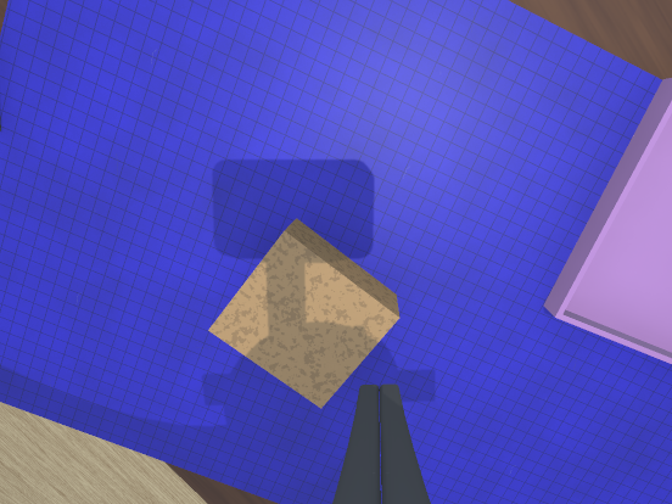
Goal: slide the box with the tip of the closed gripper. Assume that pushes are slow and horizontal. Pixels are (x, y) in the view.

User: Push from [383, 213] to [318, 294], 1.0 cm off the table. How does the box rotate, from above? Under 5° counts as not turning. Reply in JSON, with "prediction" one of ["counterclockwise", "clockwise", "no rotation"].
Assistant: {"prediction": "no rotation"}

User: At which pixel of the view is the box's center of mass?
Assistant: [308, 311]

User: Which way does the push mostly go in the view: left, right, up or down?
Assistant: down
